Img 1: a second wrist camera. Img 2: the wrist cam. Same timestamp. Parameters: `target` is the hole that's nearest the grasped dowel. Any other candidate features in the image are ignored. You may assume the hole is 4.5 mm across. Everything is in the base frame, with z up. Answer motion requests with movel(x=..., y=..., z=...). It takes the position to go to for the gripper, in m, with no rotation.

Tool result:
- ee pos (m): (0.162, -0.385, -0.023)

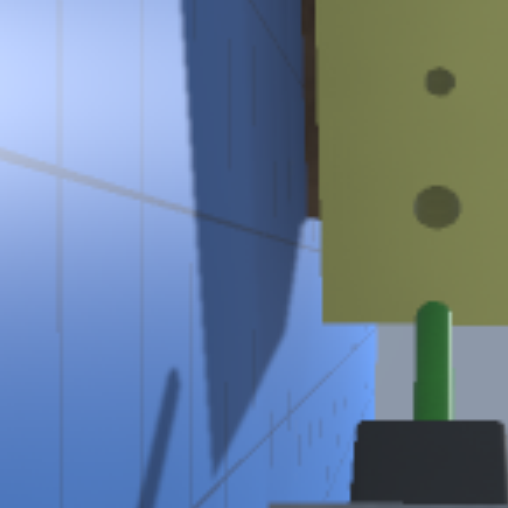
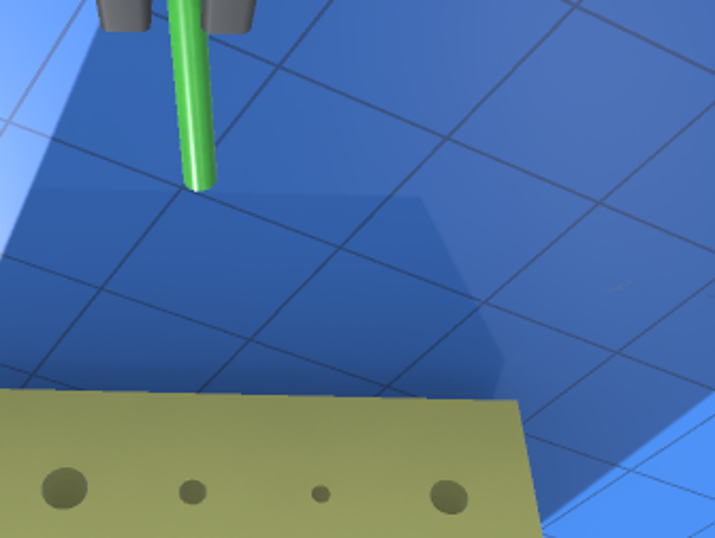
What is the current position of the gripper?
(0.162, -0.385, -0.023)
